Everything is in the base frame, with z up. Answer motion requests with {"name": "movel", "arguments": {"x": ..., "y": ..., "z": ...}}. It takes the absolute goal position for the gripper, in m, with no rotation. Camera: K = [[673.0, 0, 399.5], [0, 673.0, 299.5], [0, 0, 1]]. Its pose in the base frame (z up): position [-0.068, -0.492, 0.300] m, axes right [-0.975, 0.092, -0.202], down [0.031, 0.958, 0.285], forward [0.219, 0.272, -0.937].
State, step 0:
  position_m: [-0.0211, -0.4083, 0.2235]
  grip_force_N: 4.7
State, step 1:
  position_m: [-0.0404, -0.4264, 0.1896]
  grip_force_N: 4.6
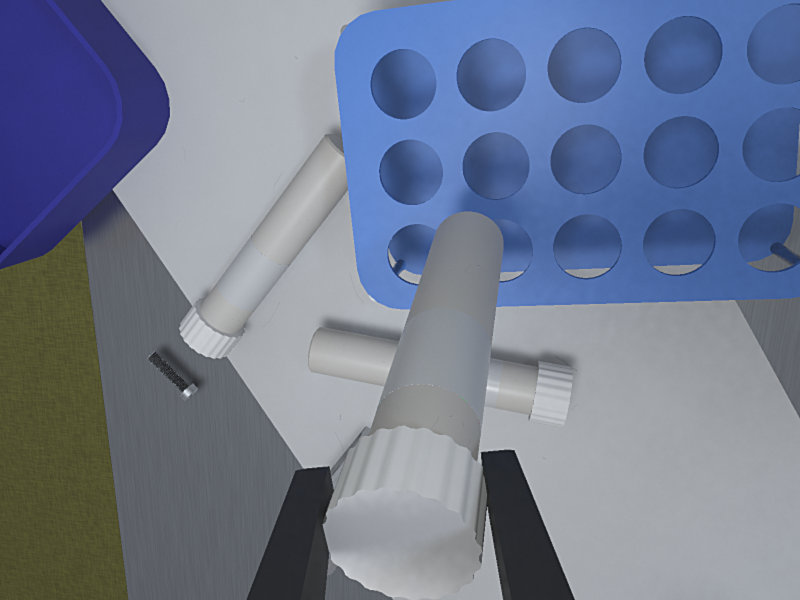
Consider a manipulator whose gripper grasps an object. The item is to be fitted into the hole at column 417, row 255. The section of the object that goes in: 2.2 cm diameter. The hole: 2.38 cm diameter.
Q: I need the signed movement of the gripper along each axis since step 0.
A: [-0.0193, -0.0181, -0.0339]

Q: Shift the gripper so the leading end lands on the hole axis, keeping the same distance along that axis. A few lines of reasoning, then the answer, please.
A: Now at [-0.0404, -0.4264, 0.1896]
Move by [0.0237, 0.0110, 0.0000]
x: -0.0404 + 0.0237 = -0.0167
y: -0.4264 + 0.0110 = -0.4154
z: 0.1896 + 0.0000 = 0.1896
=> {"name": "movel", "arguments": {"x": -0.0167, "y": -0.4154, "z": 0.1896}}

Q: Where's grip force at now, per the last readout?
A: 4.6 N
